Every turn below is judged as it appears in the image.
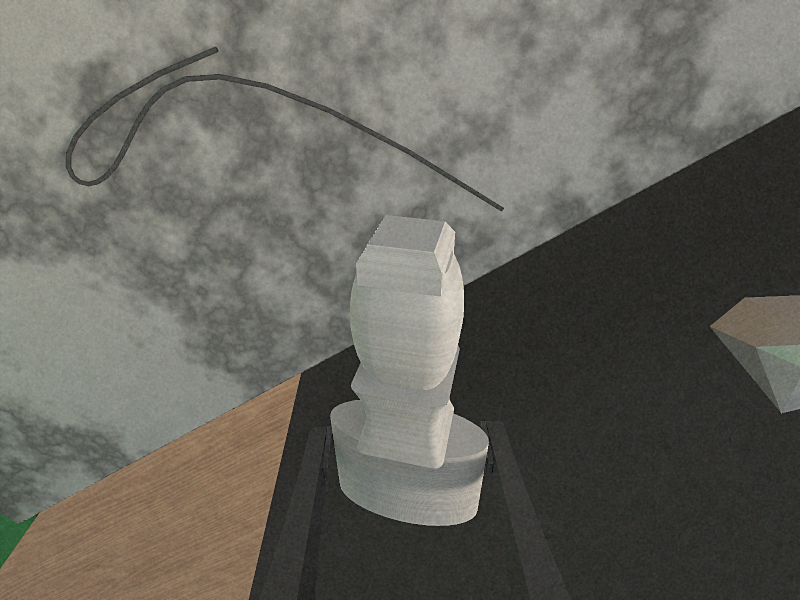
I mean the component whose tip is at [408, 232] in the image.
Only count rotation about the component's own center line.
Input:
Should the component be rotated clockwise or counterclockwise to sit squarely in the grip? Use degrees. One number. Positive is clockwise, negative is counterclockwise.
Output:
-15
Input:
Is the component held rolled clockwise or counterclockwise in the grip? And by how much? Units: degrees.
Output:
clockwise, 15°
